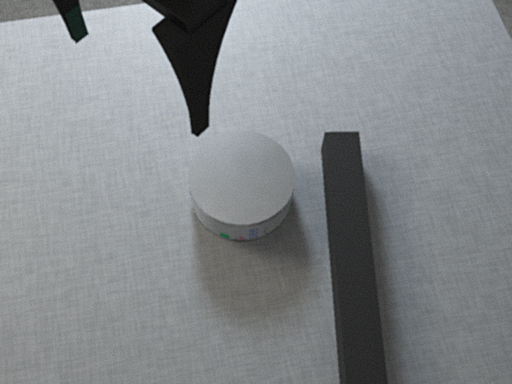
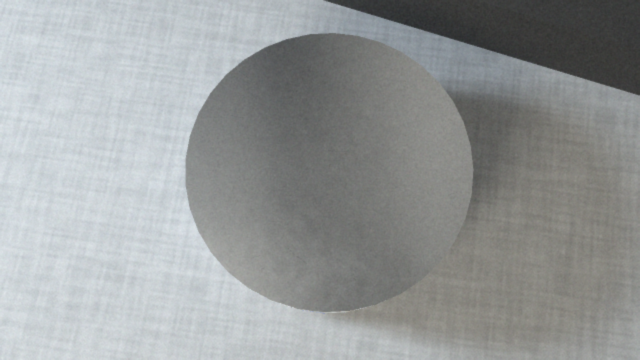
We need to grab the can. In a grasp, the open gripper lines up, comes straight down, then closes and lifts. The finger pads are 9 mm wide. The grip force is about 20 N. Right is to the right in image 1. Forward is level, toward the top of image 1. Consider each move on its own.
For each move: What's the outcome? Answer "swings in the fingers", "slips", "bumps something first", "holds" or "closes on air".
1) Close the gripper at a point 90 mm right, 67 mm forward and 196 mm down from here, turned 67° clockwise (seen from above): bumps something first
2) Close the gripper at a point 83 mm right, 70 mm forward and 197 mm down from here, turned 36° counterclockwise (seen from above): bumps something first
